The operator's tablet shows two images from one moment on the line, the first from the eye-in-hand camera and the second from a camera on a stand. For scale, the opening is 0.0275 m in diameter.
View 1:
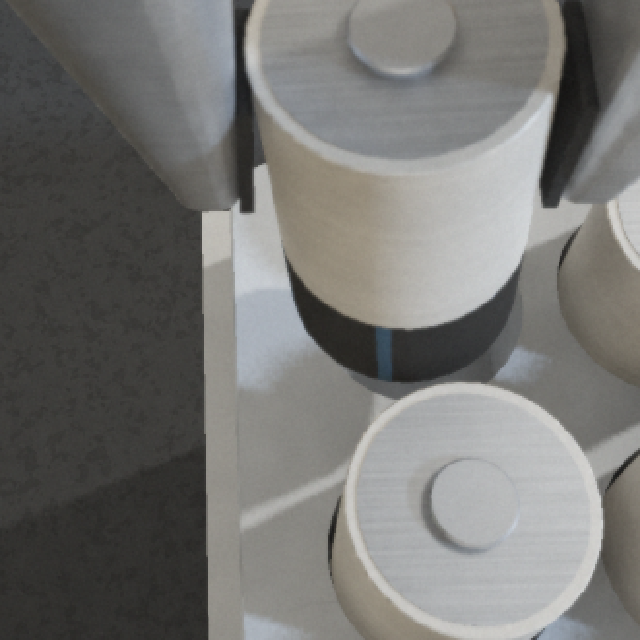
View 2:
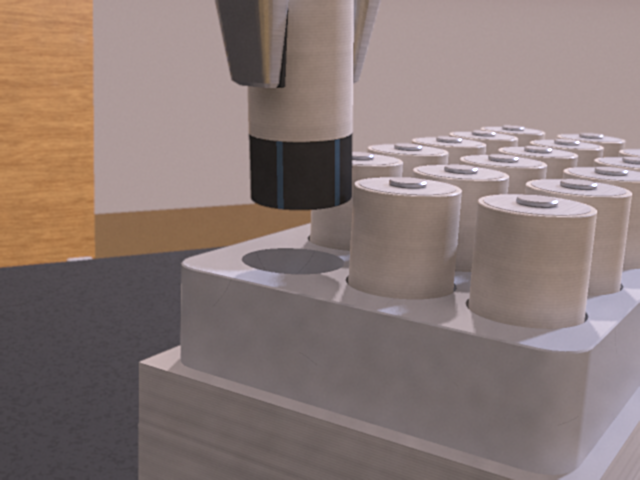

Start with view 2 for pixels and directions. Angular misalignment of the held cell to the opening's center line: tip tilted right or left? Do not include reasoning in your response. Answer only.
Right
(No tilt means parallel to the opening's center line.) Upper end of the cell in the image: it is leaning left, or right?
left
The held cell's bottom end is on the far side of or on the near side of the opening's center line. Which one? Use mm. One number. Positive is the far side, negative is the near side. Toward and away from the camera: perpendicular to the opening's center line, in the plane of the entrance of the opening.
-5.6
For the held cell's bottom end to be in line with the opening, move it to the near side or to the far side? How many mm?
5.6 mm to the far side
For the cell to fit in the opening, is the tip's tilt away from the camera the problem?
Yes
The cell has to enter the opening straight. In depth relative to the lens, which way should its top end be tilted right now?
Away from the lens
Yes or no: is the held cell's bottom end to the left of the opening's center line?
No
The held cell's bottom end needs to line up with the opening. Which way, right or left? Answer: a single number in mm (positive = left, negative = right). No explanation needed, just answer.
1.4
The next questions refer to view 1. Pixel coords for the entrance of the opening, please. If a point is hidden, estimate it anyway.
[416, 301]
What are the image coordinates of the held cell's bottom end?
[401, 277]
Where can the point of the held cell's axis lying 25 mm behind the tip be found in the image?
[401, 176]
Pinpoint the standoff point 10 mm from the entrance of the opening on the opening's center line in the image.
[424, 270]
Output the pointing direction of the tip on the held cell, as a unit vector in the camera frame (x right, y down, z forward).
[0.13, 0.48, 0.87]
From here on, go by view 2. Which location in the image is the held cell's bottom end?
[301, 197]
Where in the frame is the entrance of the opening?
[293, 260]
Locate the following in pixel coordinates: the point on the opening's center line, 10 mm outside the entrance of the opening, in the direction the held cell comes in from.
[294, 223]
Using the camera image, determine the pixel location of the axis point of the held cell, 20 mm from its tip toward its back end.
[300, 120]
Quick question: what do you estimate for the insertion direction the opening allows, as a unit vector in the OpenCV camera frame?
[-0.05, 0.98, 0.21]
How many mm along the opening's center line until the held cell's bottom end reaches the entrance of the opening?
18.1 mm
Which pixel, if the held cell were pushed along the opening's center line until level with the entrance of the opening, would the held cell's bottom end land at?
[298, 266]
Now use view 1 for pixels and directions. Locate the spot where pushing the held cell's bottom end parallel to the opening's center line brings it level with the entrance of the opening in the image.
[389, 332]
